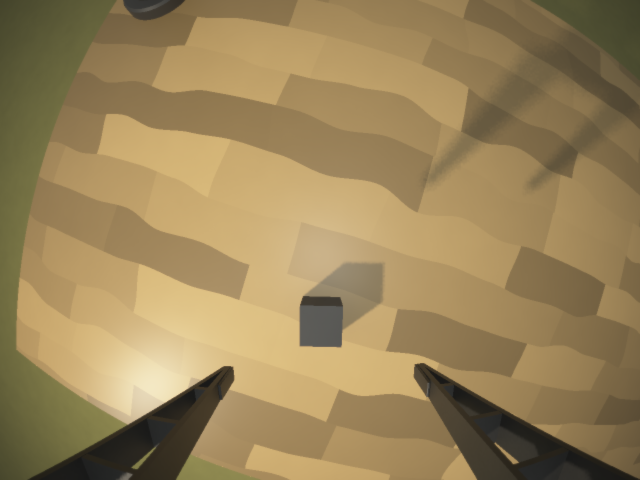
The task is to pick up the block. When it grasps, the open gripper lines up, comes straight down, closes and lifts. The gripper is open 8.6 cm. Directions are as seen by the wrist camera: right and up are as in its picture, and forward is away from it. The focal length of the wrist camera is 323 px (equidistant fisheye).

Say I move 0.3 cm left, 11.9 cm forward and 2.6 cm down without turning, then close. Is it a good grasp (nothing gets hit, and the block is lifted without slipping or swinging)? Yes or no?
No

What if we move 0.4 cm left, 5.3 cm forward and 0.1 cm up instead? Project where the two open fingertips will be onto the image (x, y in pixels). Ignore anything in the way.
(248, 338) and (384, 337)

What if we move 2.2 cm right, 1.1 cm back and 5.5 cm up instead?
(273, 260) and (472, 256)
